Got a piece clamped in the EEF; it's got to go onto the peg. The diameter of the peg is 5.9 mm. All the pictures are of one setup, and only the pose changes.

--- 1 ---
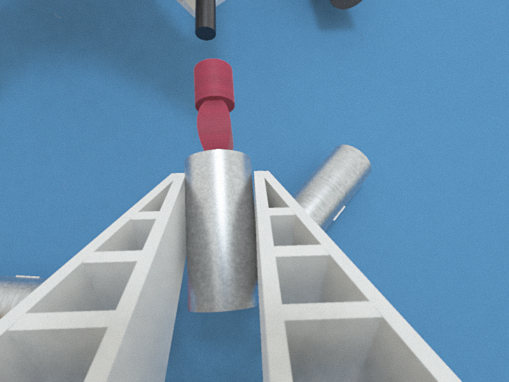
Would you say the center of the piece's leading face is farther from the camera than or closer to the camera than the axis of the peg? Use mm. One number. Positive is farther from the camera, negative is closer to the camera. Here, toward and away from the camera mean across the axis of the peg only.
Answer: -0.6

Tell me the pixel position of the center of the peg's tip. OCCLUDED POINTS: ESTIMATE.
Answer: (205, 33)

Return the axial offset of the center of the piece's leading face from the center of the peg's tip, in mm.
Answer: 11.7 mm

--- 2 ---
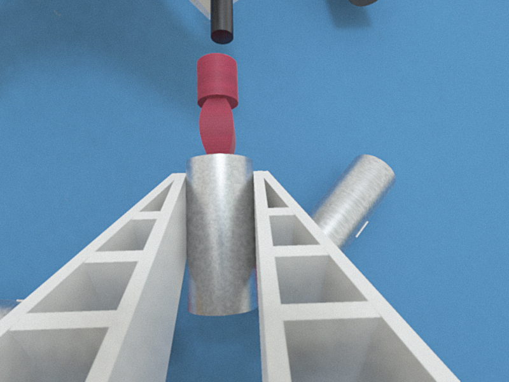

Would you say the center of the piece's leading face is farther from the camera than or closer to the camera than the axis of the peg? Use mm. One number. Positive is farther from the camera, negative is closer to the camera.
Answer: 3.4

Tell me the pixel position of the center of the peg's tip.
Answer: (222, 37)

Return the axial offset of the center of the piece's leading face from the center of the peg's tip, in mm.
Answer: 5.5 mm

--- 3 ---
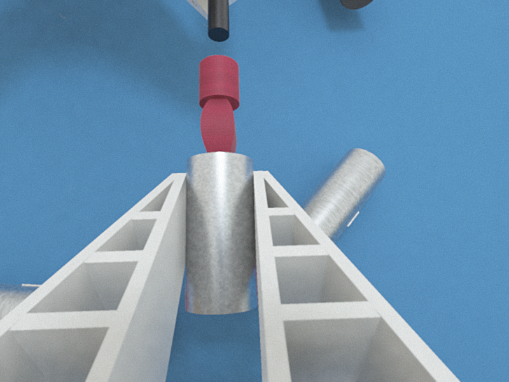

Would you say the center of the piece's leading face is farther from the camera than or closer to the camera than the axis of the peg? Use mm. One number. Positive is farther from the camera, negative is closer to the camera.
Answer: 0.0

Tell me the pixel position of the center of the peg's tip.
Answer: (218, 34)

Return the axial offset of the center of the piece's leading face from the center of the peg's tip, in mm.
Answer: 9.5 mm

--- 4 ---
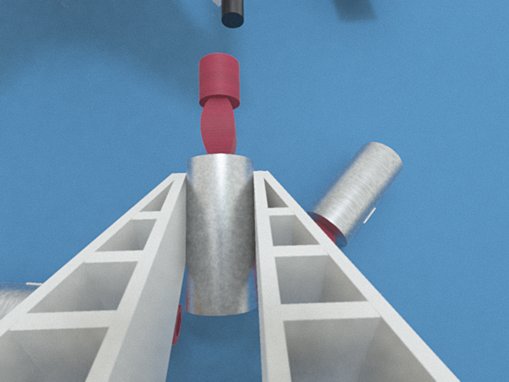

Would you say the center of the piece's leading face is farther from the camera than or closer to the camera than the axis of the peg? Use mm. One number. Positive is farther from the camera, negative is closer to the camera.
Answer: 3.6

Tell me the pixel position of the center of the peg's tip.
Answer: (232, 20)

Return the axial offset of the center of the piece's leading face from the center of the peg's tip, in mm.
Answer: 10.1 mm

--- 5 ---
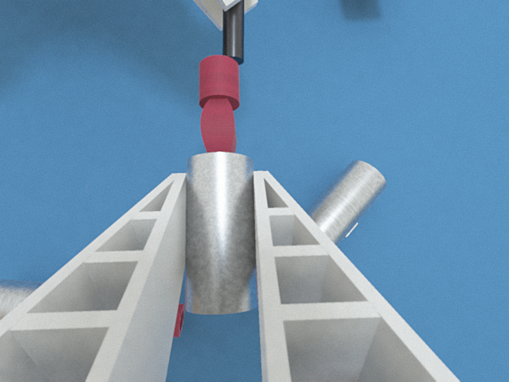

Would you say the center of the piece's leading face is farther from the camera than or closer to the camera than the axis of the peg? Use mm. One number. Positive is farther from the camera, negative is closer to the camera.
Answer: -1.3

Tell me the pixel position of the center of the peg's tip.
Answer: (233, 61)

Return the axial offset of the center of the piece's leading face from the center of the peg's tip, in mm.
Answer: 2.2 mm

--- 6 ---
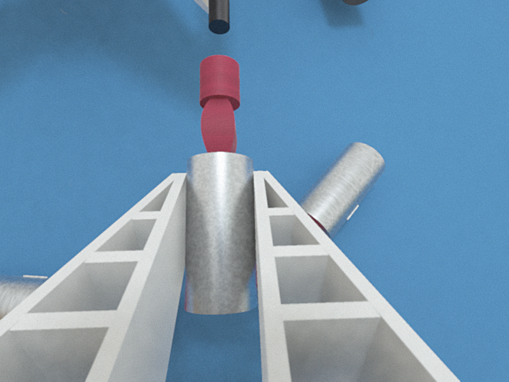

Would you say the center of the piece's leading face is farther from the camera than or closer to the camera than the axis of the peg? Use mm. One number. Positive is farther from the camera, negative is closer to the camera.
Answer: 0.0

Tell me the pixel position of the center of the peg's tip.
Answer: (219, 27)

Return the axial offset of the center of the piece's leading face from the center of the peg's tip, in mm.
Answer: 11.8 mm

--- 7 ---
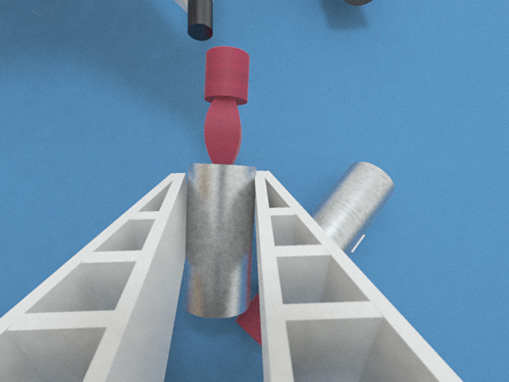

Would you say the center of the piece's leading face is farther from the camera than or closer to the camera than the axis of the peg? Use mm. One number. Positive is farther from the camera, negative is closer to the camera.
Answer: 3.0

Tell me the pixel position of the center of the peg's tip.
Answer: (200, 32)

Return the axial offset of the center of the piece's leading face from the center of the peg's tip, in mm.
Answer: 3.3 mm

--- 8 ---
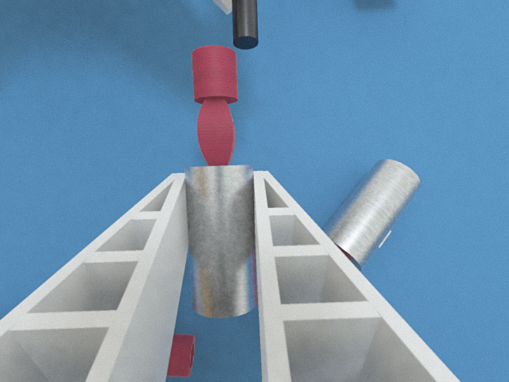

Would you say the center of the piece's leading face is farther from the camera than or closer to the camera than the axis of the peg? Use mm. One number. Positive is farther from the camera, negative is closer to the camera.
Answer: 3.0

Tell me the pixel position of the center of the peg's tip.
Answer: (245, 43)

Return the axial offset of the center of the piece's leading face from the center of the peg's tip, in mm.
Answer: 0.9 mm
